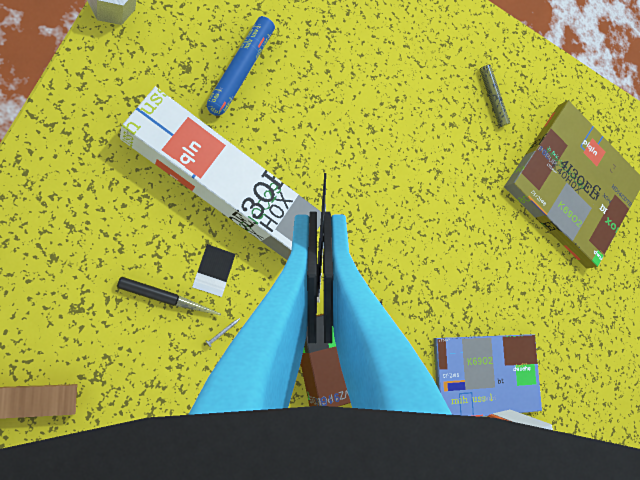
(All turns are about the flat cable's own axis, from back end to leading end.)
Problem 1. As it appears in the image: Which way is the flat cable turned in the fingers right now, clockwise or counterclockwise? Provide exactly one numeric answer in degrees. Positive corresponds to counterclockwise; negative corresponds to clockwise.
-4
